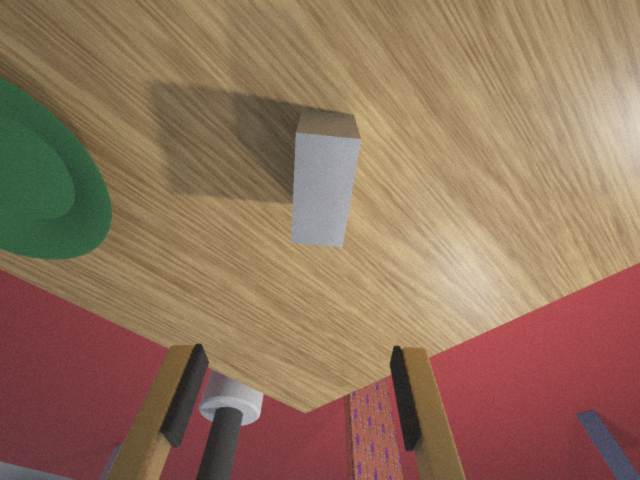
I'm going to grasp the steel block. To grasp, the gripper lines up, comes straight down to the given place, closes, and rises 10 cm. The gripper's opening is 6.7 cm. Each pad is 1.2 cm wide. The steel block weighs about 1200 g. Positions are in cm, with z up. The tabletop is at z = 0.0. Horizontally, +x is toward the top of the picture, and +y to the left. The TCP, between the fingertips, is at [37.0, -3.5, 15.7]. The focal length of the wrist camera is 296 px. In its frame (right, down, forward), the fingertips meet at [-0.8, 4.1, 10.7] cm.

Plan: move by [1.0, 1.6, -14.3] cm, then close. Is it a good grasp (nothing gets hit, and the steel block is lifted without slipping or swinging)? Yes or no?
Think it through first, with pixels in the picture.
Open fingertips: [245, 169] and [336, 169]
Their height above the table: 1.4 cm
Way in: a finger hits the steel block at [341, 187].
Answer: No

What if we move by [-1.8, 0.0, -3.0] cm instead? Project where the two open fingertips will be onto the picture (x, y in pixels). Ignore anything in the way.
[235, 319] and [374, 320]

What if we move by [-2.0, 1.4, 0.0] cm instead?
[182, 380] and [348, 382]
